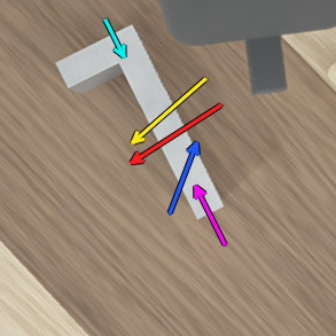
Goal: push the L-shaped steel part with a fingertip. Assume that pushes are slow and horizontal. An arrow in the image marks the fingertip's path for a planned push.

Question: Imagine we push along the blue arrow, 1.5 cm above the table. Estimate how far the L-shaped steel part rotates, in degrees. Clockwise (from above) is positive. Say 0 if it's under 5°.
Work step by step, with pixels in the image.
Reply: The push goes from (170, 212) to (196, 143).
In the image, it goes mostly up.
The center of mass is at (150, 110).
The push's line passes right of the center of mass.
Pushing up, right of the center of mass, turns it counterclockwise.
Answer: -22
